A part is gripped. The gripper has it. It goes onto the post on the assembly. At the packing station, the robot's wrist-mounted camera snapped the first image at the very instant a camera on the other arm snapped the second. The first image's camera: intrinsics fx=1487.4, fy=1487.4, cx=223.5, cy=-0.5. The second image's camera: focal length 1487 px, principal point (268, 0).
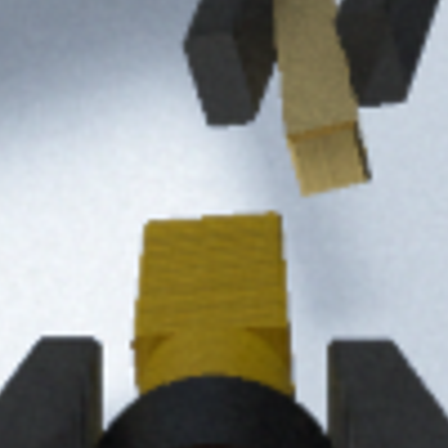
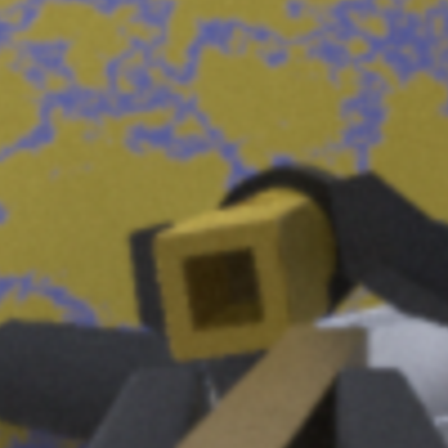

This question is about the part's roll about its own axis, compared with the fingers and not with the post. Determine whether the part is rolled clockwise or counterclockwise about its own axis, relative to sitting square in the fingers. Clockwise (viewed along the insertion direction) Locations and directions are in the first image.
Counterclockwise
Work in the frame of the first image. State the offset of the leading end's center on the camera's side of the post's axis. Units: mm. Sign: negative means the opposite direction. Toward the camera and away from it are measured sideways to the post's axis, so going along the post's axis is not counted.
-9
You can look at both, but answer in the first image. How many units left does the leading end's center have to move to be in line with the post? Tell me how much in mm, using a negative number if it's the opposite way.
-14
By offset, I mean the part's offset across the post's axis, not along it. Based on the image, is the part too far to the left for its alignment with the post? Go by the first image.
Yes
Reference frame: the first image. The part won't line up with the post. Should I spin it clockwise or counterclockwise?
Spin it 11° counterclockwise.
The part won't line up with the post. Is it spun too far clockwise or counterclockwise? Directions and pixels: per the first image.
It's spun 11° too far clockwise.
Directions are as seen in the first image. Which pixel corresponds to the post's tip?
(329, 162)
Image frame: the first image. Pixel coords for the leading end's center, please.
(217, 274)
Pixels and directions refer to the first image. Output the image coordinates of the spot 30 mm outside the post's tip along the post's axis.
(350, 309)
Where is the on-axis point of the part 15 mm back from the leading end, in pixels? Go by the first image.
(216, 351)
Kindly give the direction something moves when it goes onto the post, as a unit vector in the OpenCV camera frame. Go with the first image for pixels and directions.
[0.00, -0.38, 0.92]
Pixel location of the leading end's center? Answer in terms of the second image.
(222, 289)
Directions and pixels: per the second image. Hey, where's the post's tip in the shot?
(332, 362)
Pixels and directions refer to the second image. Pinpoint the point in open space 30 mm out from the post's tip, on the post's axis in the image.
(372, 309)
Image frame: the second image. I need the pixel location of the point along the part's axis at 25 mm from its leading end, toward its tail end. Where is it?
(268, 259)
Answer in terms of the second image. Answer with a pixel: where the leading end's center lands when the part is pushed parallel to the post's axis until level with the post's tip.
(204, 303)
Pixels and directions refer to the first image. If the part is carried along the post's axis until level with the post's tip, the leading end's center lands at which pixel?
(217, 234)
